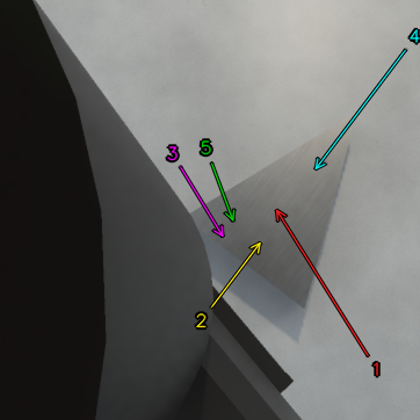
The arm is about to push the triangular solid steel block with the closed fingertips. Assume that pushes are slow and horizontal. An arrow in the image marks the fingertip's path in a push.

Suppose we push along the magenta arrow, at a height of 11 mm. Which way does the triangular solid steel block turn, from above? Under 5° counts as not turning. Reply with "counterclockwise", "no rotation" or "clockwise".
counterclockwise
